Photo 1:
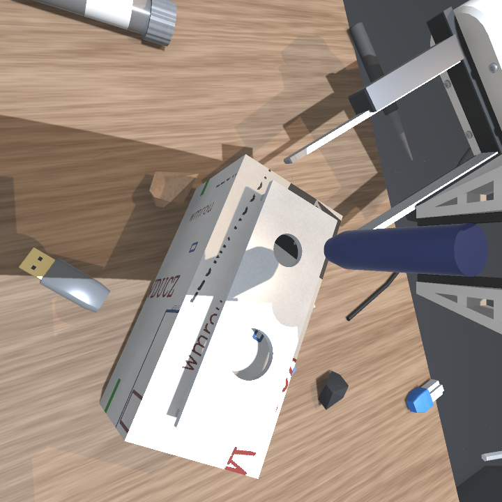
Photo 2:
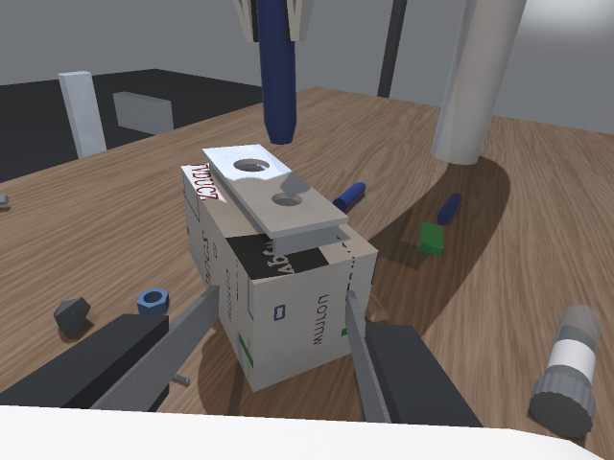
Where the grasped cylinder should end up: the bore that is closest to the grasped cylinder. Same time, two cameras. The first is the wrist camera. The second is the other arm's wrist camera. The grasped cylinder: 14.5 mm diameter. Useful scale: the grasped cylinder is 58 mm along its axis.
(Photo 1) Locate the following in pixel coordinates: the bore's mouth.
(288,250)

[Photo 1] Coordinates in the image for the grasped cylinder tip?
(333,249)

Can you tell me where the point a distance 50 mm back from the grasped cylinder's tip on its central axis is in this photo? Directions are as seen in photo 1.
(445,249)

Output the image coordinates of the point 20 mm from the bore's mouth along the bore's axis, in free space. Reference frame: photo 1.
(314,244)

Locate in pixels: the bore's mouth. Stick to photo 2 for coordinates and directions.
(287,199)

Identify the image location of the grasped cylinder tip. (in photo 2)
(281,141)

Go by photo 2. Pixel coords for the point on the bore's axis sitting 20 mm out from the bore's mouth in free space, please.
(289,160)

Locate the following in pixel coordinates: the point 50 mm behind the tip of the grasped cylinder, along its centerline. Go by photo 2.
(275,13)

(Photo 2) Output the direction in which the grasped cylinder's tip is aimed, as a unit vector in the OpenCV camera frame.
[0.01, 0.89, 0.46]

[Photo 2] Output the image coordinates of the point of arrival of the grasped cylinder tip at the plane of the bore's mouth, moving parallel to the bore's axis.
(278,199)

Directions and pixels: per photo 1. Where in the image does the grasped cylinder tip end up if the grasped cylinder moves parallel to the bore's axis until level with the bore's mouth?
(293,257)

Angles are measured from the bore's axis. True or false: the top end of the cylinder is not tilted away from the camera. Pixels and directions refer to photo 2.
False

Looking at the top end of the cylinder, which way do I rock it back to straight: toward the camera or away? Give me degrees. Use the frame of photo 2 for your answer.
Toward the camera, 4°

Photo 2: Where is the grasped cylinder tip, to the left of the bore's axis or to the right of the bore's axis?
Left
